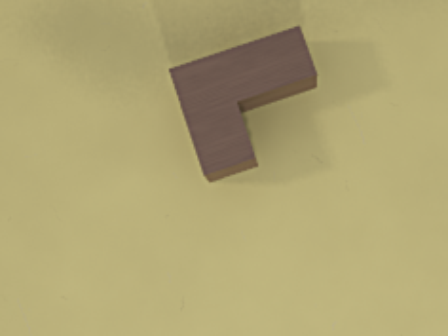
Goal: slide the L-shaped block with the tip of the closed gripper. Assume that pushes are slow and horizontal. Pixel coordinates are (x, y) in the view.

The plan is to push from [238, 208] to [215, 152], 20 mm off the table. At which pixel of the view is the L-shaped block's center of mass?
[238, 97]

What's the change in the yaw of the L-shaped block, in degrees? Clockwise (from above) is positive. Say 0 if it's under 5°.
12
